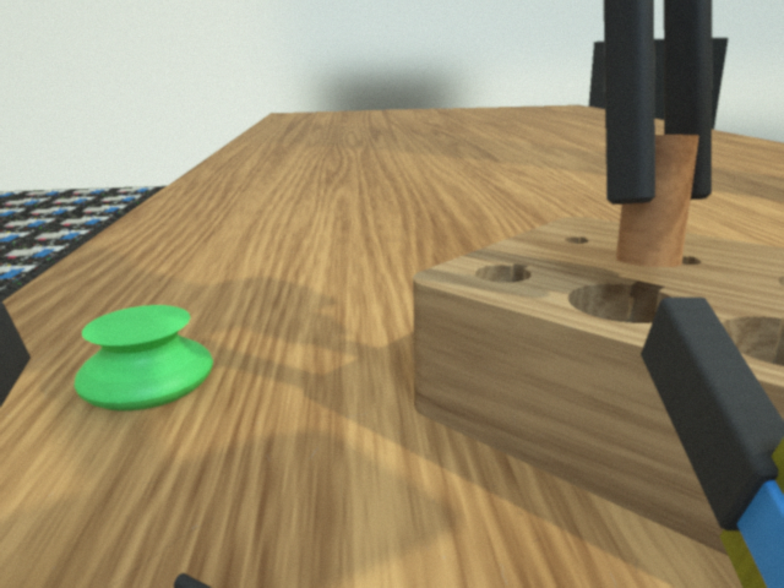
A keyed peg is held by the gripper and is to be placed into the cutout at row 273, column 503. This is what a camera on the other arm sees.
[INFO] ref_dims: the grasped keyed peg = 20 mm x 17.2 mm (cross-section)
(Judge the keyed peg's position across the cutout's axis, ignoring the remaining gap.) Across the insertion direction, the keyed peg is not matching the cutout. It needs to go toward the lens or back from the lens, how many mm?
Back from the lens, 7.9 mm.
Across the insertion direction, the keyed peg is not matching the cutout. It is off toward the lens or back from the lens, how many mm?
Toward the lens, 7.9 mm.
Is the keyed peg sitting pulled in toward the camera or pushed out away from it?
Pulled in toward the camera, 7.9 mm.
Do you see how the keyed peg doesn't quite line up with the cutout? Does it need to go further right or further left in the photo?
It needs to go further left.
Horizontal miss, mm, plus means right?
41.1 mm
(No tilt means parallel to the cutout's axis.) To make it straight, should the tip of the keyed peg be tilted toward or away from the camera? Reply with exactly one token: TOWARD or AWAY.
AWAY
